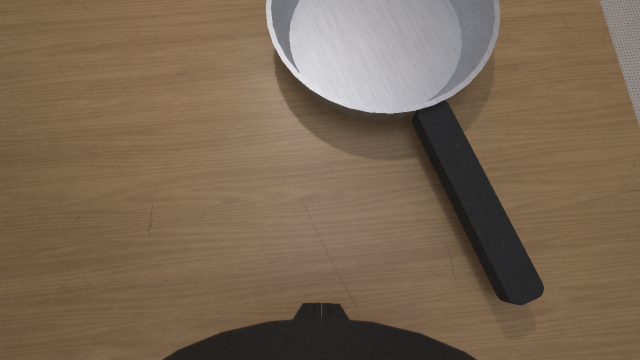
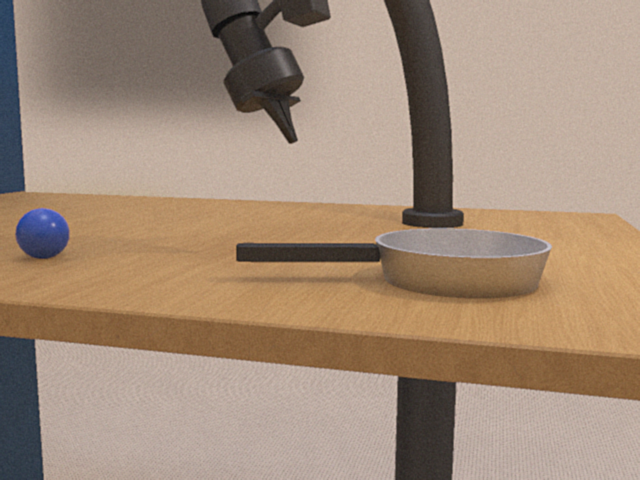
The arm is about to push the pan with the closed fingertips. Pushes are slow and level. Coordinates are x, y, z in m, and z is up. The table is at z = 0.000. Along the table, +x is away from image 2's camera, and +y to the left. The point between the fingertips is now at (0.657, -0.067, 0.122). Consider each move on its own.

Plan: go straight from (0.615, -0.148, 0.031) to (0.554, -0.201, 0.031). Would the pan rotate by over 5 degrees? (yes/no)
yes

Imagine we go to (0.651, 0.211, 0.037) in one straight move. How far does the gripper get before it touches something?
About 0.254 m

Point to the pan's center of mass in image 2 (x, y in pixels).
(449, 267)

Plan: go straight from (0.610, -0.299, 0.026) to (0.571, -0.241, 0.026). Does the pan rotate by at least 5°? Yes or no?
No

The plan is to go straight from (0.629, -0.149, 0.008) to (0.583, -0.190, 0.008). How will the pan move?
It slides along with almost no turn.
